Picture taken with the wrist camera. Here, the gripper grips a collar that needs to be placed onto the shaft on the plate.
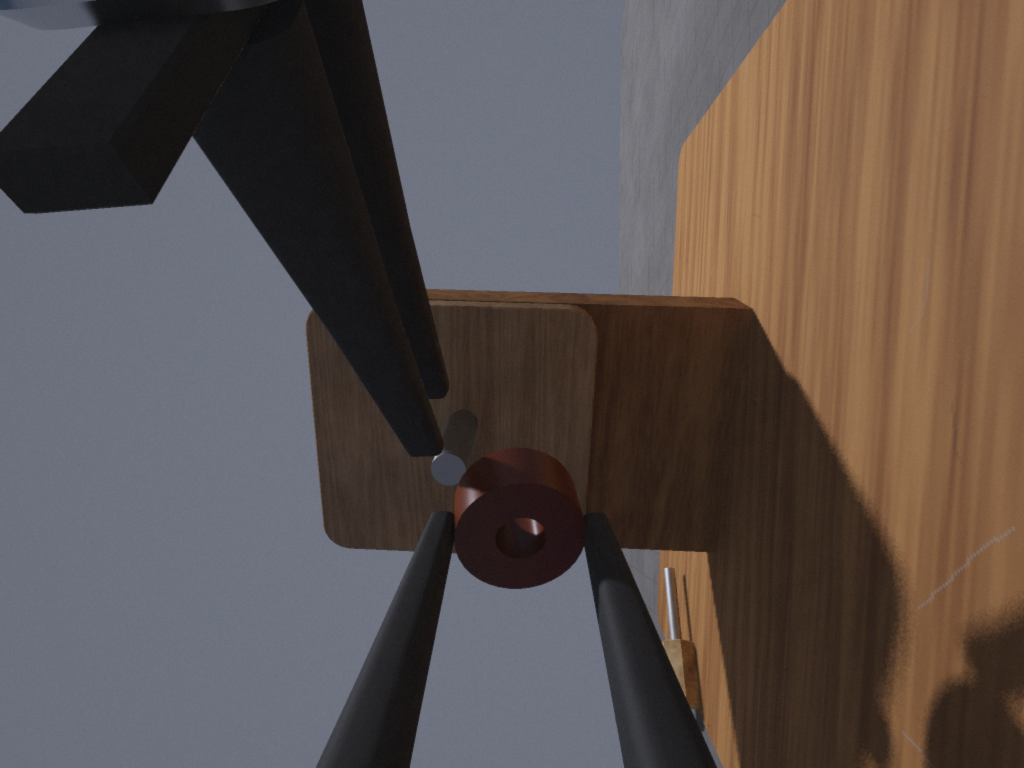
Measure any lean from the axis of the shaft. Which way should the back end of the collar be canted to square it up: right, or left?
It should be canted left.

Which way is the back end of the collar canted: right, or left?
It's canted right.
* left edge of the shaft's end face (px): [431, 466]
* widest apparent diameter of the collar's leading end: 120 px
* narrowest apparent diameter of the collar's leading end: 98 px

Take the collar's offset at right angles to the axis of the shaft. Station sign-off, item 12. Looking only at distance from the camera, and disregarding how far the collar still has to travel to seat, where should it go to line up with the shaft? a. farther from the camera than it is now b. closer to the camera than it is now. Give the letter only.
a

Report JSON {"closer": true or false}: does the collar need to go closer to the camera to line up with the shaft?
{"closer": false}
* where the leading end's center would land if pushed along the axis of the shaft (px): [519, 444]
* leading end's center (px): [515, 499]
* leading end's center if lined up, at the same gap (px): [429, 528]
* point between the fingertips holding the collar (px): [518, 525]
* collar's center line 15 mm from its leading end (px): [520, 534]

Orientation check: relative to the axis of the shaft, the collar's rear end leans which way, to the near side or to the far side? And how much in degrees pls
far side, 5°

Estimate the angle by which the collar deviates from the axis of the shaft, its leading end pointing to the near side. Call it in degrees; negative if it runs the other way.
+5
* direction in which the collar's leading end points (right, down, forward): [-0.08, -0.42, 0.90]
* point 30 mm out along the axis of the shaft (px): [433, 516]
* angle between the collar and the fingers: 10°
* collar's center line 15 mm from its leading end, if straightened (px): [512, 528]
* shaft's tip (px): [448, 469]
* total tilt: 10°
